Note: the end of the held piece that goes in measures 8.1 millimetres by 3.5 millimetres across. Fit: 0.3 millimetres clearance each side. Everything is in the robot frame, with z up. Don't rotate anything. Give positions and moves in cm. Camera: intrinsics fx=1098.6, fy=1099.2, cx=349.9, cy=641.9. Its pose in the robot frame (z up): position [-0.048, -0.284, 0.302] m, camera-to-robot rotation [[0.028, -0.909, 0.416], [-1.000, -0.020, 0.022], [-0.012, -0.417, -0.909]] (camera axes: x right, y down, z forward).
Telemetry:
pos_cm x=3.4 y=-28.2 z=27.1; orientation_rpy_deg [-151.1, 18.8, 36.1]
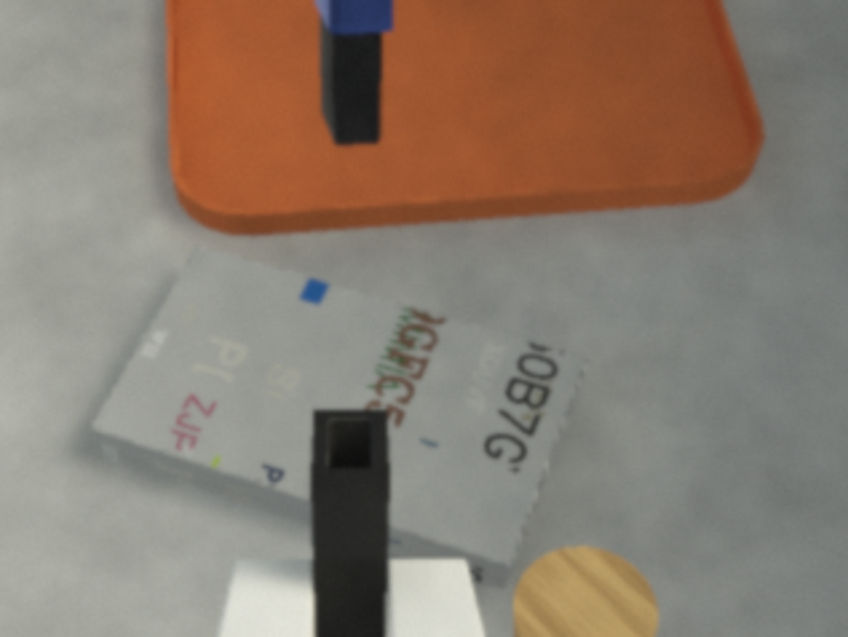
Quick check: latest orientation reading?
[-151.1, 18.8, 36.1]
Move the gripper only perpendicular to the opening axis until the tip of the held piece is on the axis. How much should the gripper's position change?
x=0.0 y=0.0 z=0.0
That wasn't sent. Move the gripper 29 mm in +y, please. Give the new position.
x=3.4 y=-25.3 z=27.1
